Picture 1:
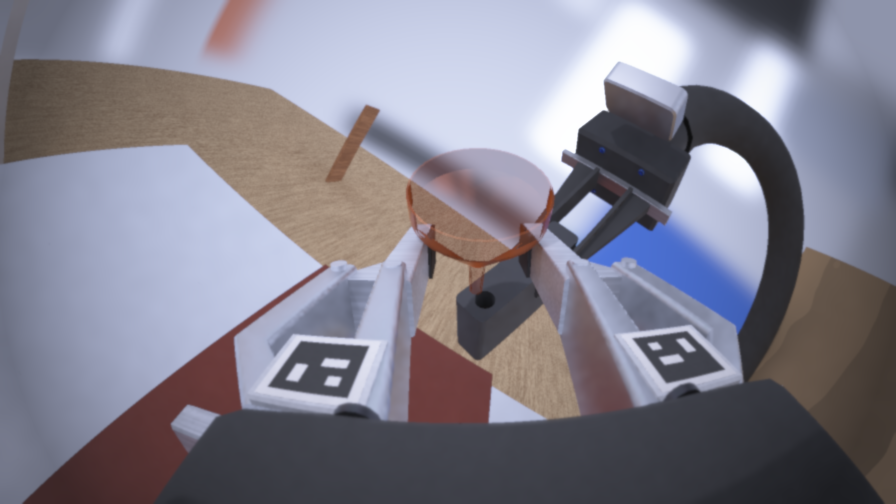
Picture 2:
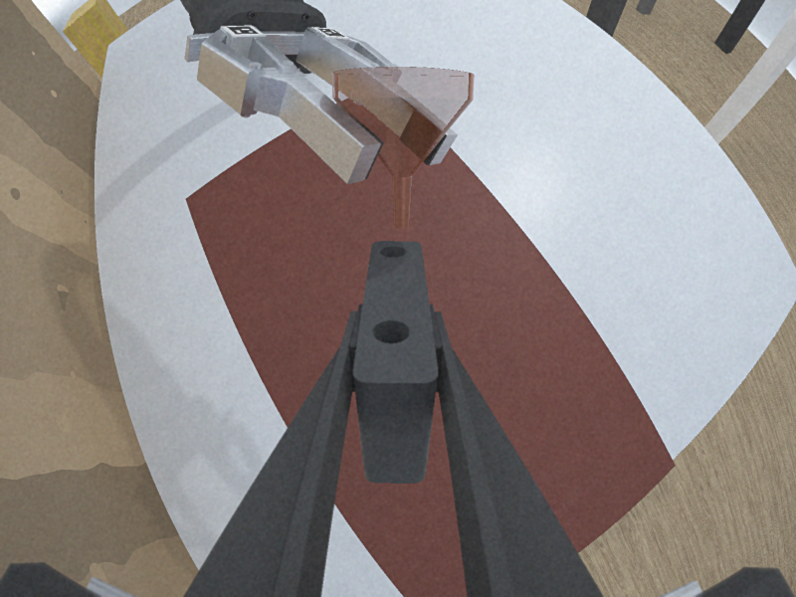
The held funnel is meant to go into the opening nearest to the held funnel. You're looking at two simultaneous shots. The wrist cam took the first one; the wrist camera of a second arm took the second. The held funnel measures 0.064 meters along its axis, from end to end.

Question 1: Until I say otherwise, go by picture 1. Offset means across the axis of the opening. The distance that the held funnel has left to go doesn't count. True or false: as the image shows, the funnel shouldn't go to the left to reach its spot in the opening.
True
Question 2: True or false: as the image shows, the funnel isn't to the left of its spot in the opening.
False
